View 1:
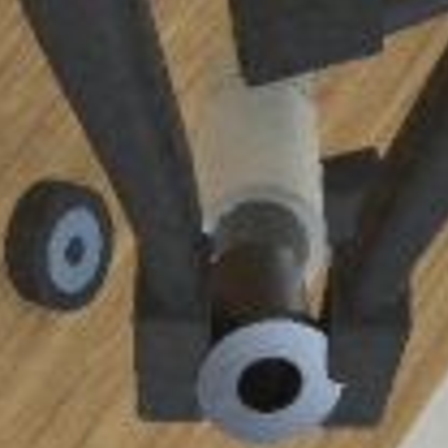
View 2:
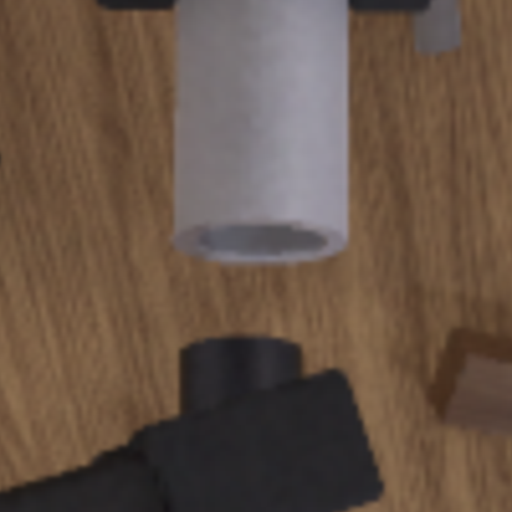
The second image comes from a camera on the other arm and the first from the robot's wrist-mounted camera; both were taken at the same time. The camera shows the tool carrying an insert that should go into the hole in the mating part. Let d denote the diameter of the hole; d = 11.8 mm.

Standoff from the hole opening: 10.3 mm
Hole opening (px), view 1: (258, 249)
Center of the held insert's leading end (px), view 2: (240, 352)

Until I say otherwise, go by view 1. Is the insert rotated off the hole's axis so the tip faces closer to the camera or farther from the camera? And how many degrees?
1° closer

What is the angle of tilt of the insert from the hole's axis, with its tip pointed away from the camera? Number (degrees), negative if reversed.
-1

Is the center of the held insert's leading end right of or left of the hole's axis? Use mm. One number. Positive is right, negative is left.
-0.5
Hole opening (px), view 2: (259, 243)
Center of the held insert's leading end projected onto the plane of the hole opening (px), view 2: (241, 243)
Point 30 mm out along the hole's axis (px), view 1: (260, 408)
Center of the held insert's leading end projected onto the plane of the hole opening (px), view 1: (253, 237)
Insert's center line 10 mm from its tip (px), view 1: (262, 340)
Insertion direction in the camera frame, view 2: [0.02, -0.99, 0.14]

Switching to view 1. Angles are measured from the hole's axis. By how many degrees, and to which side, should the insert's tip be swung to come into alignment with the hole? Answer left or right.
5 degrees, right

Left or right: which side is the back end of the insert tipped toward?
Right
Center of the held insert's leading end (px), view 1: (254, 287)

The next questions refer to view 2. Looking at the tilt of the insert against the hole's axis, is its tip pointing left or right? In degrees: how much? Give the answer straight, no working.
2° left

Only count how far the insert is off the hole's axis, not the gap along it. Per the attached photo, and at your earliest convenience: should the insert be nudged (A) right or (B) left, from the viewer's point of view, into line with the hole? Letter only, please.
A

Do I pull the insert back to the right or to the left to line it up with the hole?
right
